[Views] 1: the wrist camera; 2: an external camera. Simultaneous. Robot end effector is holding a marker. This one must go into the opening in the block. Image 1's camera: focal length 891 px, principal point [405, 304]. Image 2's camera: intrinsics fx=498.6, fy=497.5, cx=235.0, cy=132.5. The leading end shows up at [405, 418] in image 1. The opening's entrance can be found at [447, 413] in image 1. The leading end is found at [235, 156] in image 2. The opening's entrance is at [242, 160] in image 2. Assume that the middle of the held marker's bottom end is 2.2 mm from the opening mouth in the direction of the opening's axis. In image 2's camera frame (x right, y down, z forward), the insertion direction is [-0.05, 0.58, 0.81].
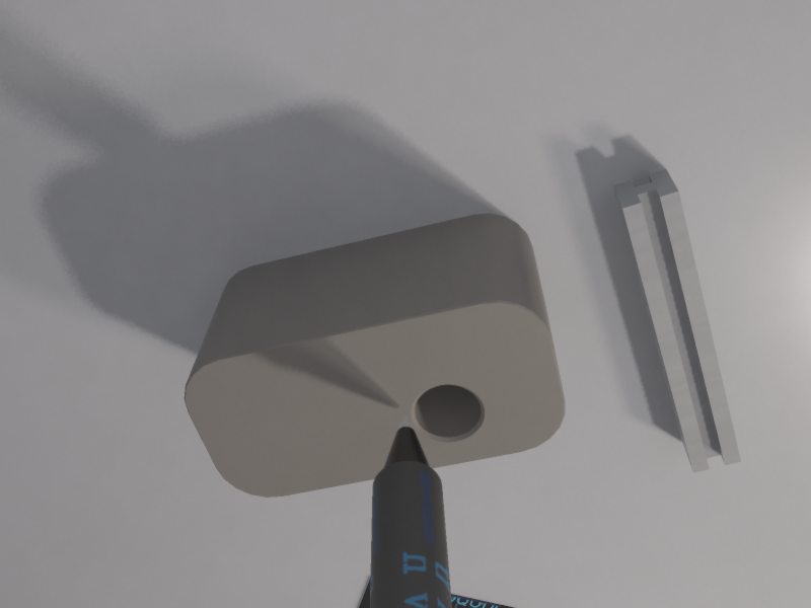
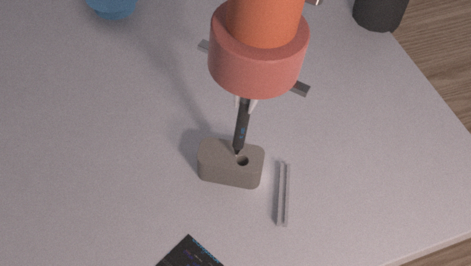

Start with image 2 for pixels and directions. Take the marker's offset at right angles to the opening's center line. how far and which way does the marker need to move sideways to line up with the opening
8 mm right

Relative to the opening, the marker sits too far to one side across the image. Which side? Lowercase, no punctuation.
left

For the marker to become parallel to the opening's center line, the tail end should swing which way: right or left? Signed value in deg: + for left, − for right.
3

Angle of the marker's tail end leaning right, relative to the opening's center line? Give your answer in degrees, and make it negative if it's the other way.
3

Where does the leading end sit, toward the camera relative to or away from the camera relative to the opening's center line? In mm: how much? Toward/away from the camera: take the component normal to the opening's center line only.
Away, 4 mm

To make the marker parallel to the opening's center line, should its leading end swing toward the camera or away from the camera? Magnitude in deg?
Away, 1°
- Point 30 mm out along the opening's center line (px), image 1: [449, 517]
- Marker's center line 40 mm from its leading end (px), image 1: [409, 560]
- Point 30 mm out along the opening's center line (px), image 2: [244, 146]
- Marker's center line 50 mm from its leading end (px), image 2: [240, 130]
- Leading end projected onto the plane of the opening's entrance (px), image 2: [235, 157]
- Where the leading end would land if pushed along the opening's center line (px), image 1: [405, 411]

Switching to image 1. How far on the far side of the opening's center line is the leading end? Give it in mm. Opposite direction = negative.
0
